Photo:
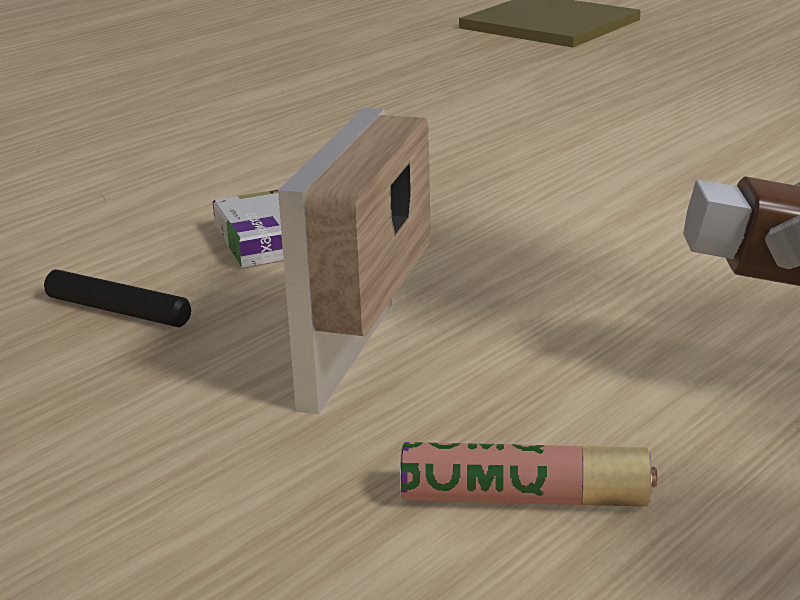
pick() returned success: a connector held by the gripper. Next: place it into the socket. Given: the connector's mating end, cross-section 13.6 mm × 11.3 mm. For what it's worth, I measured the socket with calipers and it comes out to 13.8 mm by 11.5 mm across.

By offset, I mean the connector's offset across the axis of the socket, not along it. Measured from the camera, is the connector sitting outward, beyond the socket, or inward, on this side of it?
Outward
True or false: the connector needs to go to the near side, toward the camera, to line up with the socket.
True
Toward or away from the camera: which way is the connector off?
Away from the camera
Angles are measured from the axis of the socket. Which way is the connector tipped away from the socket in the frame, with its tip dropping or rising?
rising
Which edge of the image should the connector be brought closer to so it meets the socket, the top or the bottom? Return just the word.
bottom
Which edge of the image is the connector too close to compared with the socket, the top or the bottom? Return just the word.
top
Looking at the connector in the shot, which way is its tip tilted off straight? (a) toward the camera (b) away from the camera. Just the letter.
a
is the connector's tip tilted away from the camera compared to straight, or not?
no
